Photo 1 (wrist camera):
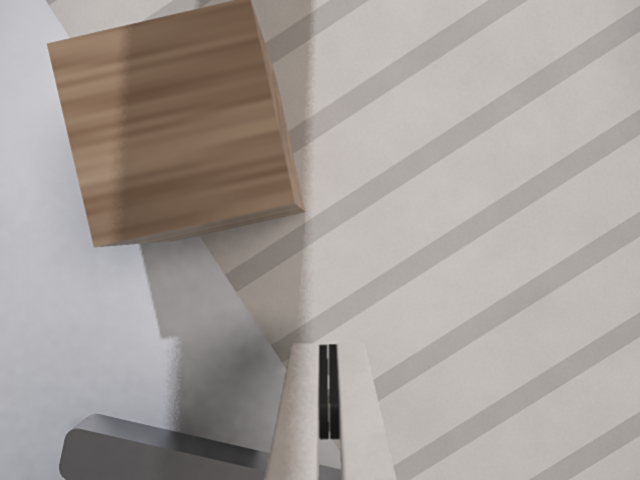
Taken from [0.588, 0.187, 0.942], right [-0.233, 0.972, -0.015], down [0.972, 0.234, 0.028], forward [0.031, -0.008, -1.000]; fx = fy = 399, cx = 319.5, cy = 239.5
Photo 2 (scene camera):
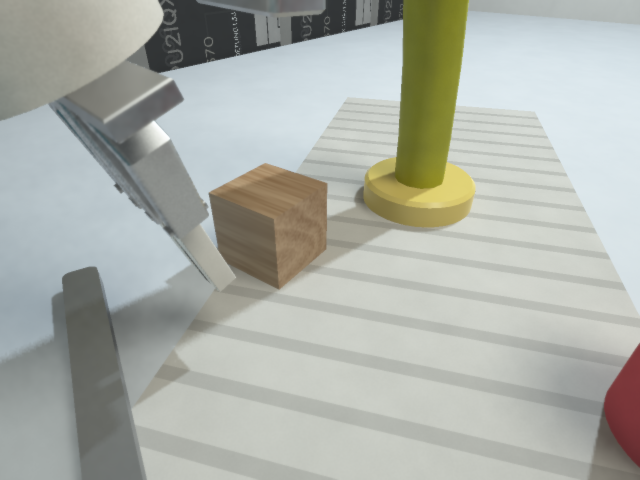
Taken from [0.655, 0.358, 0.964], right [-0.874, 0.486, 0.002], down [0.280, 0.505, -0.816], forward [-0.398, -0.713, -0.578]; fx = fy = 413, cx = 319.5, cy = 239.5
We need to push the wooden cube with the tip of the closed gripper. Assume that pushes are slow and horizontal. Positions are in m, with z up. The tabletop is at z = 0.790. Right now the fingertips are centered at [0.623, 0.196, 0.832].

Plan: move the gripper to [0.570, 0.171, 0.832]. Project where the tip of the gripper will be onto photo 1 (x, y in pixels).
[284, 152]

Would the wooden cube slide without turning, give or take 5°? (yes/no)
no

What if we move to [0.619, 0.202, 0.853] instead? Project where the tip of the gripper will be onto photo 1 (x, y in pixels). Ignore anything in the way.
[358, 380]

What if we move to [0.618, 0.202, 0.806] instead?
[346, 325]

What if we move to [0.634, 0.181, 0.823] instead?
[270, 374]

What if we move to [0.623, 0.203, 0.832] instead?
[351, 363]
